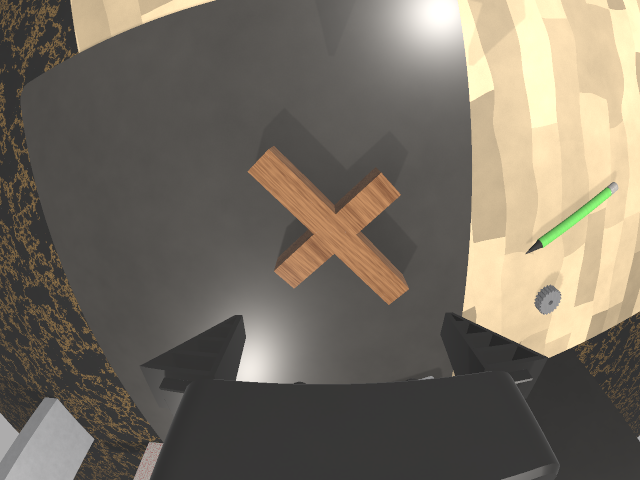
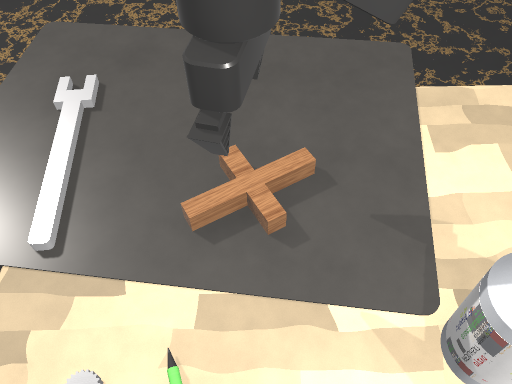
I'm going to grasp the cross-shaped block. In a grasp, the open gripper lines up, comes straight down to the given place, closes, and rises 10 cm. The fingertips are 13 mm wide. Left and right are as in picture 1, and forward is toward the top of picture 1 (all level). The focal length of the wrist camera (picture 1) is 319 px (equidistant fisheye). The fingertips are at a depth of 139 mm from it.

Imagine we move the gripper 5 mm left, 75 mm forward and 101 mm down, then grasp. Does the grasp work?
No

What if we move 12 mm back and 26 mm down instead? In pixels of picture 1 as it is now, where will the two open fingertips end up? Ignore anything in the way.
[256, 315] and [424, 313]

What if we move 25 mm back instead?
[250, 364] and [432, 361]

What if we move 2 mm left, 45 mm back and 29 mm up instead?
[242, 433] and [434, 430]

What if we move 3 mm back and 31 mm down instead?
[256, 295] and [424, 293]

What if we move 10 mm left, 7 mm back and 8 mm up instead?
[222, 348] and [425, 347]

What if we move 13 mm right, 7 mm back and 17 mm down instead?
[277, 317] and [451, 313]

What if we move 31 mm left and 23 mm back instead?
[192, 357] and [373, 362]
